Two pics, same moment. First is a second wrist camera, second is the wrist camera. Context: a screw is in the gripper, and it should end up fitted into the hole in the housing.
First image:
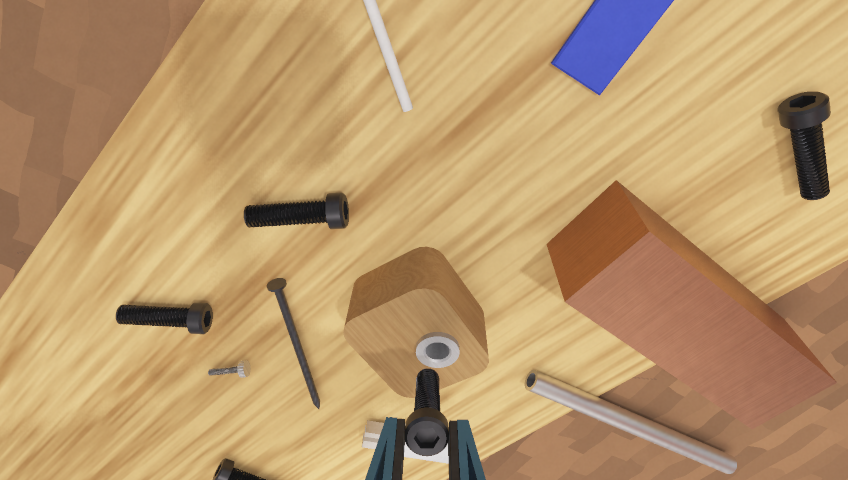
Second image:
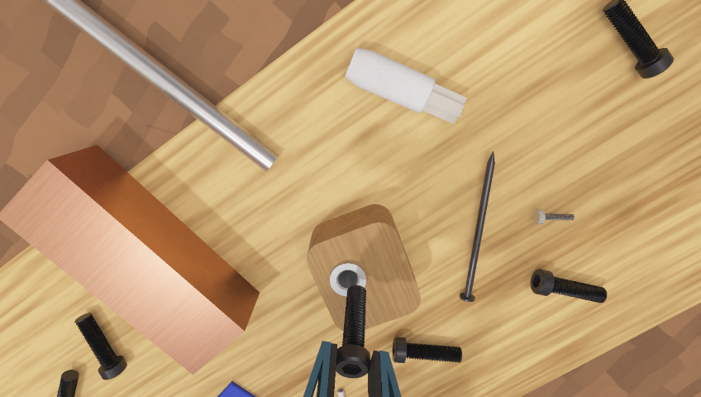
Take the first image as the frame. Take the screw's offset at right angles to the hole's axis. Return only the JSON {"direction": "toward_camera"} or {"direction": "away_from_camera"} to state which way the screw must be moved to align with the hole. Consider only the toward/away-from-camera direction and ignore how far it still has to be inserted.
{"direction": "toward_camera"}
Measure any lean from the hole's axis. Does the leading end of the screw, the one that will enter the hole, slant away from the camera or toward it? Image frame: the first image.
away
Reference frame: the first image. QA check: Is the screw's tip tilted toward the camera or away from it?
The tip is tilted 20° away from the camera.
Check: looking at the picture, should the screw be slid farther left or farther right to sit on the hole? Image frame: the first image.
Farther right
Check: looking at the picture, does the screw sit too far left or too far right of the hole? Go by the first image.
Too far left
